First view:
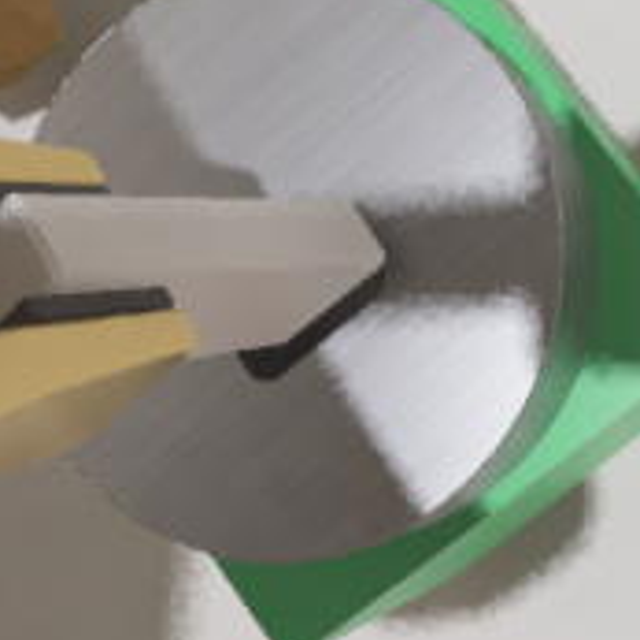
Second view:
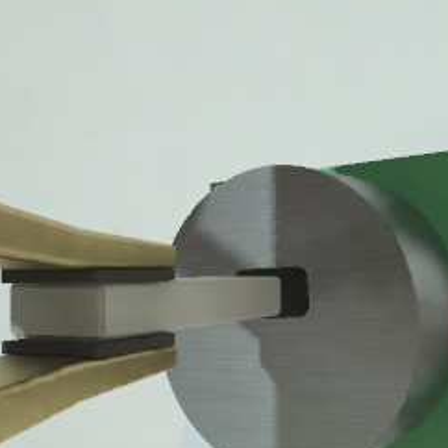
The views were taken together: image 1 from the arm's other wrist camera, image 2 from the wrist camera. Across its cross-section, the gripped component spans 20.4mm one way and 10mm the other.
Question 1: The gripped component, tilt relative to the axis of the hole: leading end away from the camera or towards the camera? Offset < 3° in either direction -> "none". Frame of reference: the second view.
Away

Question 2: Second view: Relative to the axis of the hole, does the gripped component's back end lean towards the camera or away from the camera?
Towards

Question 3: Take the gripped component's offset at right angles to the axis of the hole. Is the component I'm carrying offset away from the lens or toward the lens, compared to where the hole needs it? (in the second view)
It's offset away from the lens.
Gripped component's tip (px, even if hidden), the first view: (315, 273)
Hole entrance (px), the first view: (299, 299)
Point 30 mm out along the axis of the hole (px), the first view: (208, 286)
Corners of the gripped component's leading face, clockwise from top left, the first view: (250, 287), (349, 206), (382, 258), (281, 338)
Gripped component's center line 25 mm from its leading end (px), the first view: (217, 280)
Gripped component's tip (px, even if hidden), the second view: (247, 295)
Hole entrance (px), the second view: (270, 293)
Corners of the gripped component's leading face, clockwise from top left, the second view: (216, 279), (278, 280), (279, 311), (216, 310)
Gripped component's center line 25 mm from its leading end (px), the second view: (194, 299)
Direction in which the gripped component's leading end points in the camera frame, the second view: [0.31, -0.02, 0.95]
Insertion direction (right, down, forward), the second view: [0.46, -0.03, 0.89]
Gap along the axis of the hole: 3.8 mm
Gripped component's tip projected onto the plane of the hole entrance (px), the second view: (255, 294)
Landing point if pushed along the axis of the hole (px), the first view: (324, 275)
